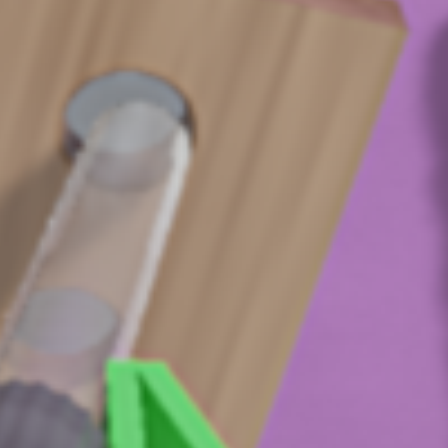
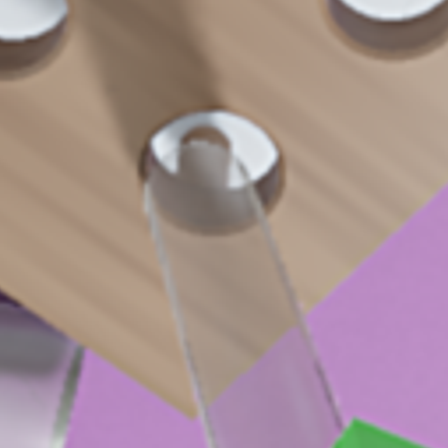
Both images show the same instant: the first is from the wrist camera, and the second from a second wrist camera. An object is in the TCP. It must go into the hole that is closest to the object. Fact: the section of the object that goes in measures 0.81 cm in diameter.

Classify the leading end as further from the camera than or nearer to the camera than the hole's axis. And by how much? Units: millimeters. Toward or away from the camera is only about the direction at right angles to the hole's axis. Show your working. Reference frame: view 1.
View 1: leading end at (139, 146), hole at (126, 132)
View 2: leading end at (196, 187), hole at (212, 174)
Let g be the gap along the axis, d the offset away from view 1's camera, and s the offset to the right in view 1
s ≈ 0.9 mm
In view 1 it looks 1.2 mm out along the axis: 0.47 g + 0.88 d = 1.2
In view 2 it looks 1.1 mm out along the axis: 0.53 g - 0.22 d + 0.82 s = 1.1
Solving: g = 1.0 mm, d = 0.8 mm
So: 0.8 mm further

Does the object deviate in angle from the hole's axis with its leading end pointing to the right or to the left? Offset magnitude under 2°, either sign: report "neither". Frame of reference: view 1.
right

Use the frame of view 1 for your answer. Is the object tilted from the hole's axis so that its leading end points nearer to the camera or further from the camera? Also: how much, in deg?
10° further
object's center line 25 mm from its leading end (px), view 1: (94, 267)
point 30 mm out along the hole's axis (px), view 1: (144, 342)
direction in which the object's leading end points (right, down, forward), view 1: [0.17, -0.36, 0.92]
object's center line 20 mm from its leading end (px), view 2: (242, 329)
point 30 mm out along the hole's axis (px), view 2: (183, 439)
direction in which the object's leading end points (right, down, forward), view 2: [-0.21, -0.35, 0.91]
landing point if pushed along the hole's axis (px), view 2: (197, 180)
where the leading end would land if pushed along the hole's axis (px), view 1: (138, 140)

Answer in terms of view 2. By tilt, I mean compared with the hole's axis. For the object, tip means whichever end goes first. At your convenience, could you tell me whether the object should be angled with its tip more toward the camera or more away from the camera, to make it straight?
Toward

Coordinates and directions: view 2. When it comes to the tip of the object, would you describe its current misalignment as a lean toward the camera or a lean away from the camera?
Away
